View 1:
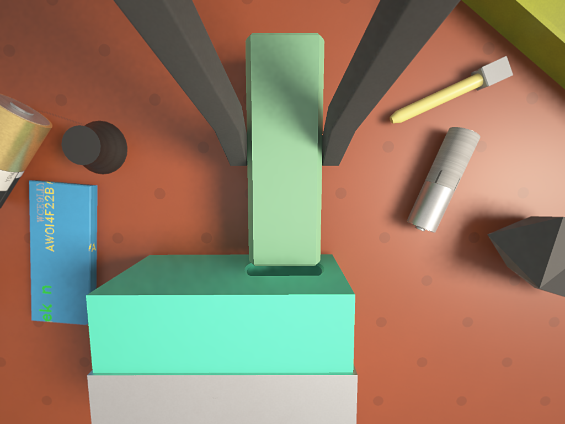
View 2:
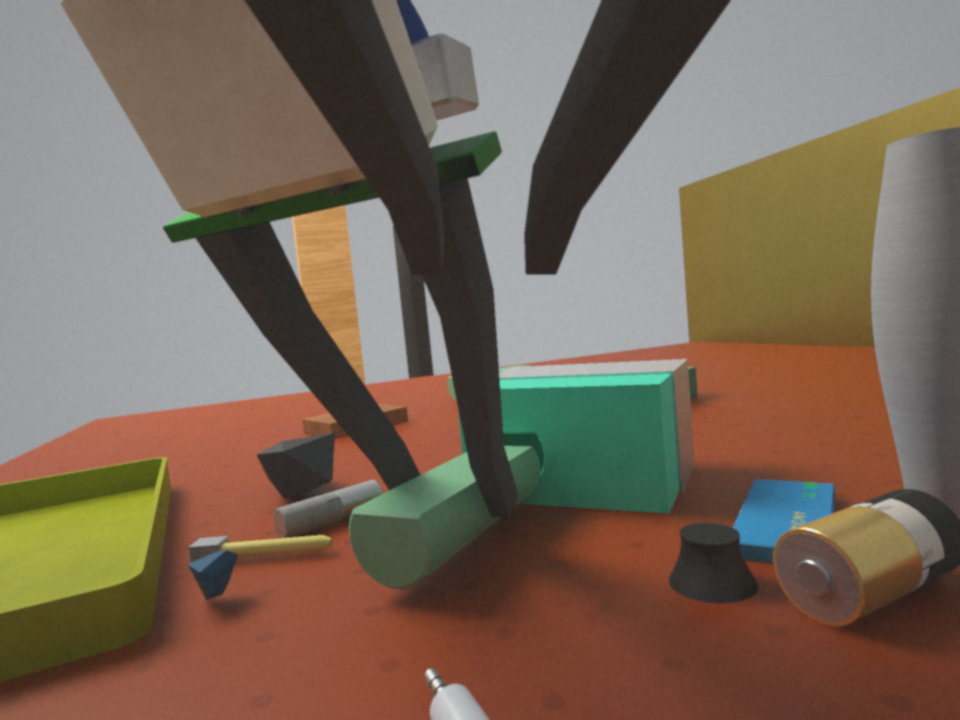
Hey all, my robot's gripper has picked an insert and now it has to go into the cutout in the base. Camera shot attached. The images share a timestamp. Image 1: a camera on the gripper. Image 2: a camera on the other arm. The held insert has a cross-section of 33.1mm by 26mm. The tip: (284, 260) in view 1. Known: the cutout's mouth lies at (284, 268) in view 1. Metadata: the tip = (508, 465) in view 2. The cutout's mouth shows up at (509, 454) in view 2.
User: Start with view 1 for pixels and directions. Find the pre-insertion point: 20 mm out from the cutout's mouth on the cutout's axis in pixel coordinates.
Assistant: (284, 224)

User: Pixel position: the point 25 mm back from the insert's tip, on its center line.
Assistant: (284, 207)

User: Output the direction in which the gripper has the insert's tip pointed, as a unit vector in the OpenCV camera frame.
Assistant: [0.00, 0.99, 0.15]

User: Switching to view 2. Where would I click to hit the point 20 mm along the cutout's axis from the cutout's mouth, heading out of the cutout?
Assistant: (490, 466)

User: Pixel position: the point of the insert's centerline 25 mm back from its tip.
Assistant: (484, 480)

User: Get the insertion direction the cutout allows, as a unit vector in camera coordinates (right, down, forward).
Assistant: [0.44, -0.12, 0.89]

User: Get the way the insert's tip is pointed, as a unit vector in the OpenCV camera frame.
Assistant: [0.45, -0.10, 0.89]

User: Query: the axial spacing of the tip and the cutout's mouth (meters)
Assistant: 0.0021

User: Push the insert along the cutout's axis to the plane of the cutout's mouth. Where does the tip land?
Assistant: (509, 464)

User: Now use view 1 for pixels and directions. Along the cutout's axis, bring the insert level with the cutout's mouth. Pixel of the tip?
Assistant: (284, 264)

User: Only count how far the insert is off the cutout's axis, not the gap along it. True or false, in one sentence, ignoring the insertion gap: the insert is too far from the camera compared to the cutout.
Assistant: True, it is too far from the camera.

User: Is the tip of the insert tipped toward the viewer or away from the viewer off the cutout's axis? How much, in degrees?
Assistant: 1° away

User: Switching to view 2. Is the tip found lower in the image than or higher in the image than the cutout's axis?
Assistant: Lower

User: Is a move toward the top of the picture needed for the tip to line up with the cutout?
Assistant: Yes
